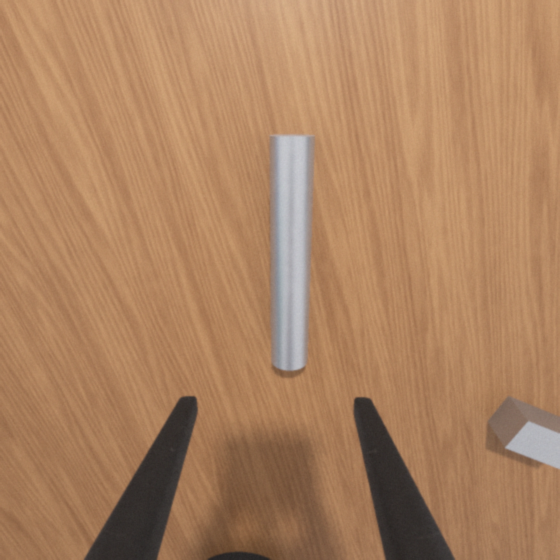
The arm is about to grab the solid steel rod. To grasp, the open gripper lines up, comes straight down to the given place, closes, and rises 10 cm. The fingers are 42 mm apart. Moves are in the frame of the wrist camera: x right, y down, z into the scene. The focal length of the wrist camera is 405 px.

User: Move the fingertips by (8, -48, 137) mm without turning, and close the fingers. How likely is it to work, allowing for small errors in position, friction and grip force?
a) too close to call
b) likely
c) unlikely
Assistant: b

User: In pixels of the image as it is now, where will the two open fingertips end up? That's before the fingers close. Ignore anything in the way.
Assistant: (256, 255) and (325, 255)

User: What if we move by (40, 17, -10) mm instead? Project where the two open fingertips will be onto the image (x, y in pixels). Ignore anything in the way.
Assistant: (353, 485) and (527, 486)

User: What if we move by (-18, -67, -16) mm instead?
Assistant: (103, 136) and (285, 136)

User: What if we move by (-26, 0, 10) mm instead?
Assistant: (116, 393) and (259, 394)

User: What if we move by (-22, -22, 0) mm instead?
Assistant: (116, 323) and (272, 323)

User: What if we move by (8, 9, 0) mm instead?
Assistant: (227, 436) and (384, 437)

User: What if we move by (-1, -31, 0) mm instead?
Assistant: (193, 289) and (349, 289)

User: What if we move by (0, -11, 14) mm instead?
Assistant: (206, 354) and (345, 354)
